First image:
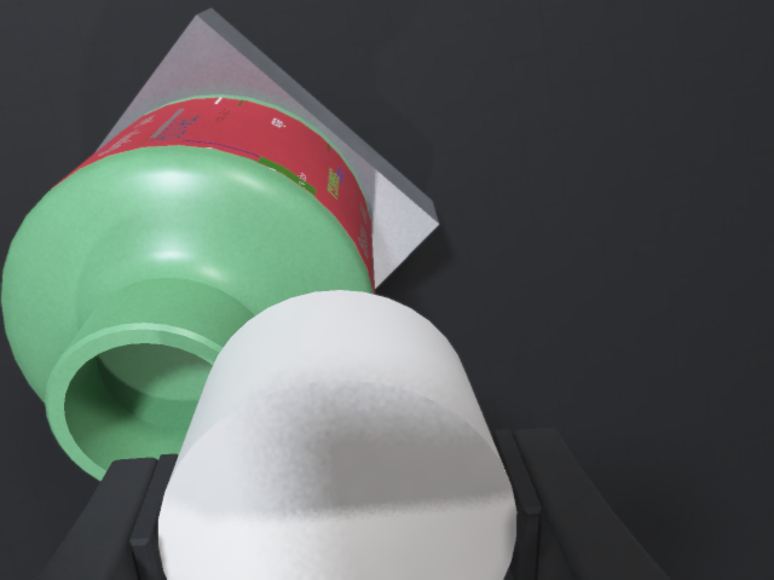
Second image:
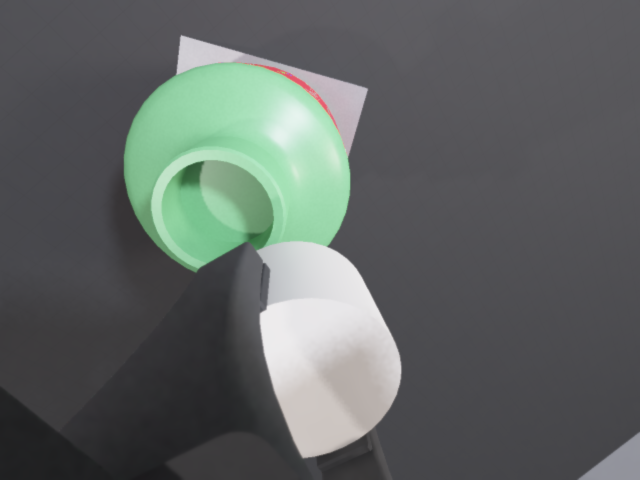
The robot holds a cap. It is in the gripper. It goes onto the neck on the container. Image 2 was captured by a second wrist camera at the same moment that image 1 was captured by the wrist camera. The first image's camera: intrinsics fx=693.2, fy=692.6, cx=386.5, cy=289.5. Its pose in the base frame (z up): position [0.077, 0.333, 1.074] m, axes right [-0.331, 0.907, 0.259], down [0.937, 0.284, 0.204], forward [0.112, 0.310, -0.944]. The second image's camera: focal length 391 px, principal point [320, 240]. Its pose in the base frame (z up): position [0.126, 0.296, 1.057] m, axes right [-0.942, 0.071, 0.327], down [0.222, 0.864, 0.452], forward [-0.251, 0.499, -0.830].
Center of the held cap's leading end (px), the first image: [338, 415]
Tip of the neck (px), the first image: [156, 419]
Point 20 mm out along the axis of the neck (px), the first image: [120, 506]
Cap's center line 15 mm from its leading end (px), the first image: [339, 471]
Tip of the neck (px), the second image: [218, 215]
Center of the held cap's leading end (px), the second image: [293, 310]
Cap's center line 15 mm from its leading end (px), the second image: [298, 344]
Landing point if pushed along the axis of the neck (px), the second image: [295, 293]
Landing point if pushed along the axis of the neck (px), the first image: [339, 382]
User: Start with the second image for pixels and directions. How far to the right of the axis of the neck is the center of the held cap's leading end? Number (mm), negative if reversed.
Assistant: 26.9
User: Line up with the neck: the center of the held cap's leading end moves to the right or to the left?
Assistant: Left
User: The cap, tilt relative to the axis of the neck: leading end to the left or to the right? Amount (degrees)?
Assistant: Left, 6°
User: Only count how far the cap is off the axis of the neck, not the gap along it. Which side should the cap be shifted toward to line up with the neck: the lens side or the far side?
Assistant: the lens side
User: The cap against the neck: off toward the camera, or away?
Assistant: away
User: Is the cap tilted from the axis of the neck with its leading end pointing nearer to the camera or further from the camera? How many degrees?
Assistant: Further, 4°
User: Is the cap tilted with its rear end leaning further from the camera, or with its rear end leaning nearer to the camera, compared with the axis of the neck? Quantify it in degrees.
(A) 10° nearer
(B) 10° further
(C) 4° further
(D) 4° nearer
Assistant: D
